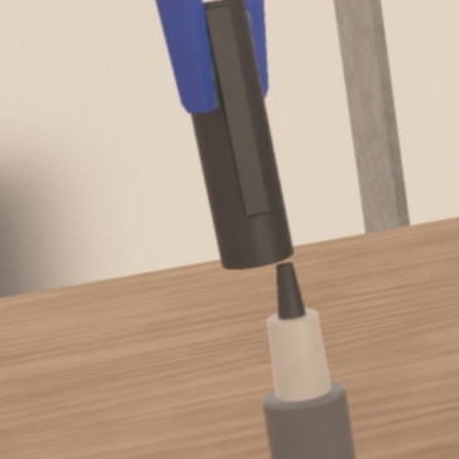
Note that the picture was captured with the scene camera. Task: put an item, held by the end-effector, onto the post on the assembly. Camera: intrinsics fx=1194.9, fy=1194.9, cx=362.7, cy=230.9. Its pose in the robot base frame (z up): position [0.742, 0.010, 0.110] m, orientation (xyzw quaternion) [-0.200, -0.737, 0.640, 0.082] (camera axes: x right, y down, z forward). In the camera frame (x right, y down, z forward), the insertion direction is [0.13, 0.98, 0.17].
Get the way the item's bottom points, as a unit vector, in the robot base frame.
[-0.04, 0.01, -1.00]
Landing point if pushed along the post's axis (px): [258, 262]
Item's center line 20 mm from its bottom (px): [236, 149]
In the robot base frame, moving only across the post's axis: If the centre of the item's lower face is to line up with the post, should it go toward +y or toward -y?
+y
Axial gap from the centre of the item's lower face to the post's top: 0 mm
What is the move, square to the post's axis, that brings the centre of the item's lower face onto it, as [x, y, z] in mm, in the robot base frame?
[-2.7, 6.1, 0.0]
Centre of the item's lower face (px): [258, 260]
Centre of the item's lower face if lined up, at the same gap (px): [284, 261]
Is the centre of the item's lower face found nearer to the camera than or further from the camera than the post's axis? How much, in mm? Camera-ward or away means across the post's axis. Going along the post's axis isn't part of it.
5 mm further
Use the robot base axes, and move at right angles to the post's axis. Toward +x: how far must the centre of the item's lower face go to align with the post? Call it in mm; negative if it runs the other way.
-3
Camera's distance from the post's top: 20.8 cm
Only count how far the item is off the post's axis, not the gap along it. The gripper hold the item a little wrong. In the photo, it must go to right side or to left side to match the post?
Right side
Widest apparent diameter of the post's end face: 17 px
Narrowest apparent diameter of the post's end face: 3 px
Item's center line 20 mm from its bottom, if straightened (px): [241, 148]
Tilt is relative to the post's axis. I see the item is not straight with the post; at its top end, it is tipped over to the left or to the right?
It is tipped to the left.
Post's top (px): [284, 264]
